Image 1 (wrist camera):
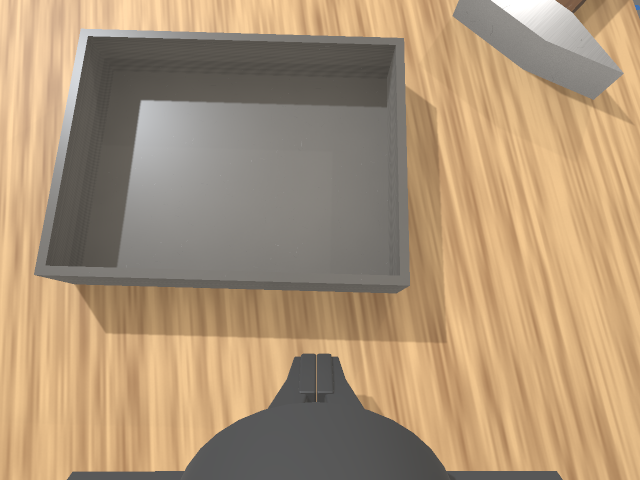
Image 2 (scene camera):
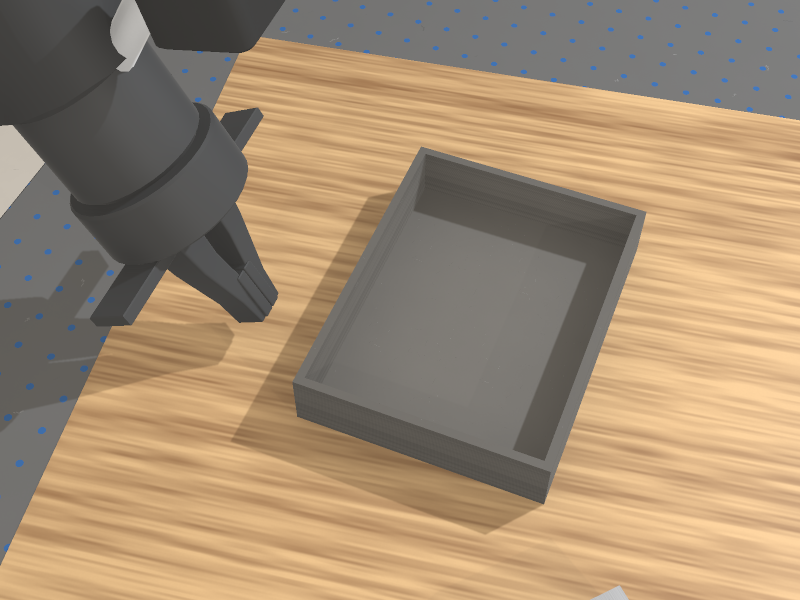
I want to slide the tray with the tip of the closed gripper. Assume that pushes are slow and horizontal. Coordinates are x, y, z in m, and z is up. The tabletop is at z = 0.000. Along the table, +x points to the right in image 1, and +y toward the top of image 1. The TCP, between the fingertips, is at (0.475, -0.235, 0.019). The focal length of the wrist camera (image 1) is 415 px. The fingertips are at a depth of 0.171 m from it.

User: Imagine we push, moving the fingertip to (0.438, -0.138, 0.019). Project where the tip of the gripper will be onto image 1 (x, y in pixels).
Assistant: (237, 156)

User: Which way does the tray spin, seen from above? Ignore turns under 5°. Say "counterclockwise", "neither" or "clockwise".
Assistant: neither
